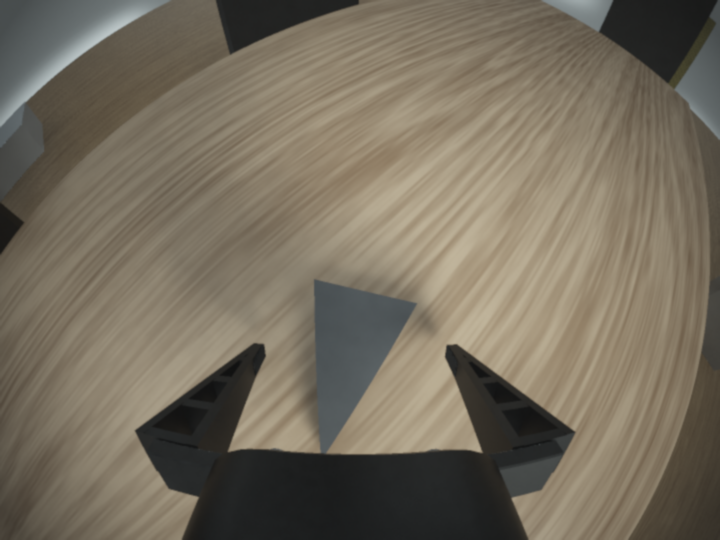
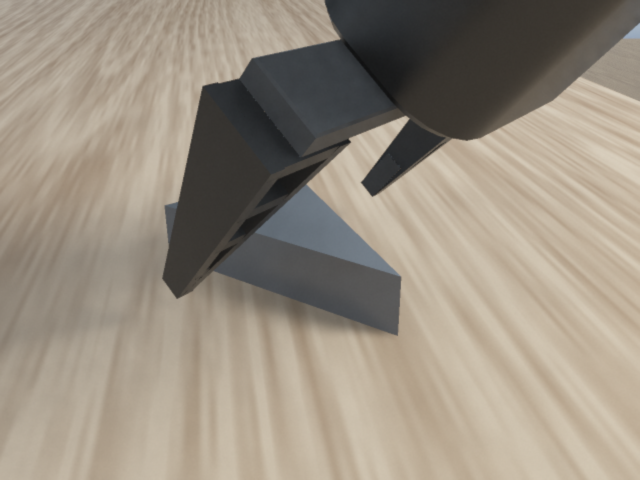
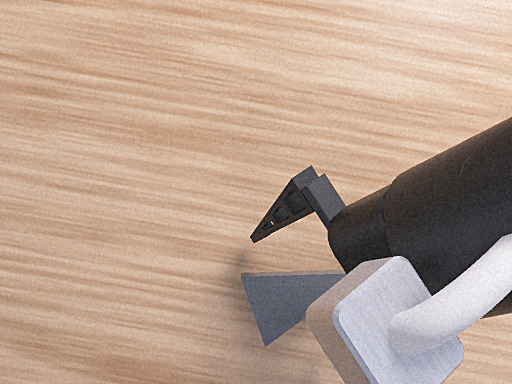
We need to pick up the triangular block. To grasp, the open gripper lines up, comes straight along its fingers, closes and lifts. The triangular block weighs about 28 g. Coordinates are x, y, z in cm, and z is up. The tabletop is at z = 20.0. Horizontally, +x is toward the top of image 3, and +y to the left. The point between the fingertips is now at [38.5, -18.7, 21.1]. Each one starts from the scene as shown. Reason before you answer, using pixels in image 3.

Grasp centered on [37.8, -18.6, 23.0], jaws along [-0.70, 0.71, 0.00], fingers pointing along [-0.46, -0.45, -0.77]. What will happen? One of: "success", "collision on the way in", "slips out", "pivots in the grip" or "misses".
Open fingertips: [244, 357] and [337, 265]
Their height above the table: 3.0 cm
Way in: clear.
Between the pads: nothing. They close 1.4 cm short of it.
Answer: misses

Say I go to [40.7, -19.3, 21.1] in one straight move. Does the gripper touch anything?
Path of the gripper's tip: [290, 293] to [300, 260]
Height above the table: 1.1 cm to 1.1 cm
Nothing is in the way.
Answer: No.

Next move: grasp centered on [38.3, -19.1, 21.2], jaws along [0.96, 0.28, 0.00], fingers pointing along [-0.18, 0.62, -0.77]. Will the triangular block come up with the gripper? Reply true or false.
Open fingertips: [280, 237] and [314, 356]
Their height above the table: 1.2 cm
Way in: clear.
The fingers overlap it by 0.9 cm from their tips.
Width at the pads: 2.9 cm
Once gripped, the pads press on it about 15° from head-on.
Weight: about 28 g
Center of mass: [289, 296]
The pads can hold that.
Answer: true

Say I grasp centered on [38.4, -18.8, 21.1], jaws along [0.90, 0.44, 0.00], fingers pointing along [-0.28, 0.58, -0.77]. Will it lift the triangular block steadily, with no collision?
Open fingertips: [264, 238] and [318, 350]
Their height above the table: 1.1 cm
Way in: clear.
The fingers overlap it by 1.1 cm from their tips.
Width at the pads: 3.1 cm
Once gripped, the pads press on it about 15° from head-on.
Weight: about 28 g
Center of mass: [289, 296]
The pads can hold that.
Answer: Yes

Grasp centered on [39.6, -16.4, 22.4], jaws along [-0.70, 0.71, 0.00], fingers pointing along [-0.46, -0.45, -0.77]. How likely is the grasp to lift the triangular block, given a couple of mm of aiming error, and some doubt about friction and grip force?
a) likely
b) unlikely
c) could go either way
Open fingertips: [209, 324] and [301, 234]
Their height above the table: 2.4 cm
Way in: clear.
Between the pads: nothing. They close 0.7 cm short of it.
Answer: b

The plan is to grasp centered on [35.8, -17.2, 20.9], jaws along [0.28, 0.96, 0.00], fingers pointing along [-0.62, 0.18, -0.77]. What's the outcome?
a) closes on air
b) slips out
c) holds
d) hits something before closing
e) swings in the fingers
Open fingertips: [208, 316] and [327, 350]
Their height above the table: 0.9 cm
Way in: clear.
The fingers overlap it by 1.4 cm from their tips.
They meet a corner or a slope.
That's too steep for friction to hold.
Answer: b

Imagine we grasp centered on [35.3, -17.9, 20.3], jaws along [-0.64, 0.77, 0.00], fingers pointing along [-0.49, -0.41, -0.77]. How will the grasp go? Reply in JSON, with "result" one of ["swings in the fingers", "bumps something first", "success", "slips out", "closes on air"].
Open fingertips: [231, 378] and [324, 300]
Their height above the table: 0.3 cm
Way in: a finger hits the triangular block at [317, 282].
Answer: {"result": "bumps something first"}

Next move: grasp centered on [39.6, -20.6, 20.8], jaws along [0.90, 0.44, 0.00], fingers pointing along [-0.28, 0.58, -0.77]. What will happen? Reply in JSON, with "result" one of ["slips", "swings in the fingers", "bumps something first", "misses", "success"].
Open fingertips: [292, 221] and [346, 332]
Their height above the table: 0.8 cm
Way in: clear.
The fingers overlap it by 1.5 cm from their tips.
Width at the pads: 1.7 cm
Once gripped, the pads press on it about 15° from head-on.
Weight: about 28 g
Center of mass: [289, 296]
The pads can hold that.
Answer: {"result": "success"}
